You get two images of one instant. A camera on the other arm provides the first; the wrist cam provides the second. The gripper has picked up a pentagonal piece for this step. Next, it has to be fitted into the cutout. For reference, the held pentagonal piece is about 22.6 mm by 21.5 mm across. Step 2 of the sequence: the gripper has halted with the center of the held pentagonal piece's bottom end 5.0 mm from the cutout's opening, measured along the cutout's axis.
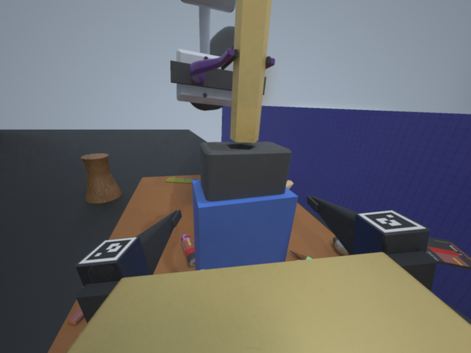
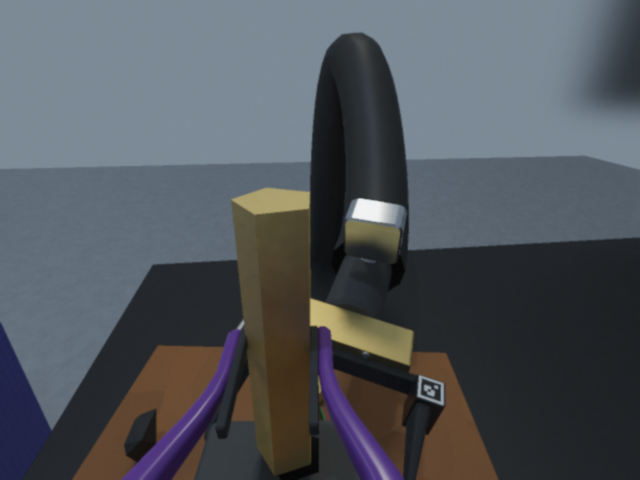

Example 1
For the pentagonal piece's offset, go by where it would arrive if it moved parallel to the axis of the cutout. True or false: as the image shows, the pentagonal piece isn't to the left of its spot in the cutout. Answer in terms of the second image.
False

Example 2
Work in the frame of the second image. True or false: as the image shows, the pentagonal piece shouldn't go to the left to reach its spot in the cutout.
True
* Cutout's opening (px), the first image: (240, 146)
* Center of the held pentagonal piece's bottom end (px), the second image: (286, 446)
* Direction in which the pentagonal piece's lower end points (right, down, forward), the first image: [-0.05, 0.93, 0.36]
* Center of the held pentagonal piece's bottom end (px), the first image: (244, 140)
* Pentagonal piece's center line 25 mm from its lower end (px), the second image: (284, 402)

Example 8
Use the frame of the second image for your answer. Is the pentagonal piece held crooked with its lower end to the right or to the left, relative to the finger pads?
Left

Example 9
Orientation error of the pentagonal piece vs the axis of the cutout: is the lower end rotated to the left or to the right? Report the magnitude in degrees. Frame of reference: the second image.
0 degrees

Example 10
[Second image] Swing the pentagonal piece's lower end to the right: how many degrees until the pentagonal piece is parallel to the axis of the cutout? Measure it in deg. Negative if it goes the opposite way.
0
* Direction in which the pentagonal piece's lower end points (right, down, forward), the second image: [-0.01, 0.91, 0.42]
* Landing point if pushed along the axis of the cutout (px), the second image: (287, 454)
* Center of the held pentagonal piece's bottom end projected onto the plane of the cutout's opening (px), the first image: (243, 146)
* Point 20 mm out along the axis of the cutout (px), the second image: (293, 420)

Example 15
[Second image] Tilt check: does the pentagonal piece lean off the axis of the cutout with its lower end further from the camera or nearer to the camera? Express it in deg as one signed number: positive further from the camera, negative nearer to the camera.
0
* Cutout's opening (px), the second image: (294, 454)

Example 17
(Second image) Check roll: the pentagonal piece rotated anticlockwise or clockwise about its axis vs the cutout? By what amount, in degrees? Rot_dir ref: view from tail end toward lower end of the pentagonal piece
0 degrees
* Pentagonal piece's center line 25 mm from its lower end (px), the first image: (246, 105)
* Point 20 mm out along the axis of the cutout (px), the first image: (241, 119)

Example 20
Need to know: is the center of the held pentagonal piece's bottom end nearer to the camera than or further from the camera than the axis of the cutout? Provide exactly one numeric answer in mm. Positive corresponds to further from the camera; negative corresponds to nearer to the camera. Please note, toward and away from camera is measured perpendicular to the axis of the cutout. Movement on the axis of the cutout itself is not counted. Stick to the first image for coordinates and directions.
1

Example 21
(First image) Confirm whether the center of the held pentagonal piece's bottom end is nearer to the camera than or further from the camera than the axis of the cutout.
Further
